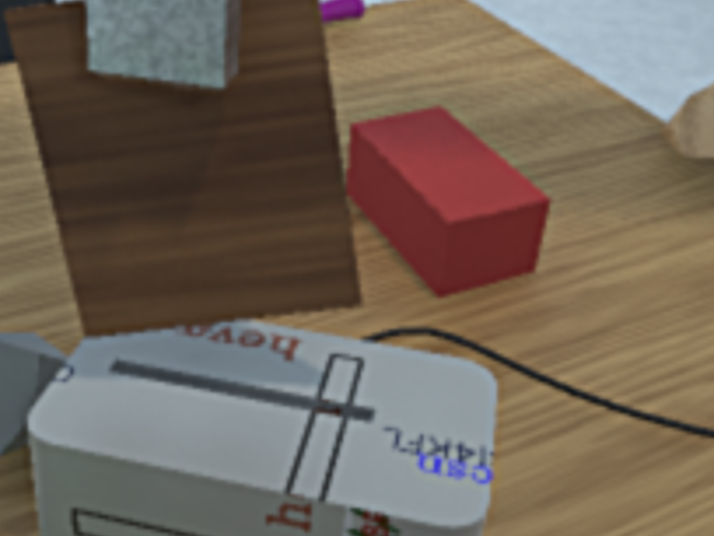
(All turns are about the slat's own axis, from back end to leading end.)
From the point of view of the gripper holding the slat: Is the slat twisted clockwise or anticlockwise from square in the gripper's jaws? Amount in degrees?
anticlockwise, 11°
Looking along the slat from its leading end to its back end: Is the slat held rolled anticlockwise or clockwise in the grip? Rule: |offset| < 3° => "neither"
clockwise
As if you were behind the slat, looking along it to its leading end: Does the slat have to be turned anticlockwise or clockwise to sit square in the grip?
clockwise
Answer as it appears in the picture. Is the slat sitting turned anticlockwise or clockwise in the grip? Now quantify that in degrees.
anticlockwise, 11°
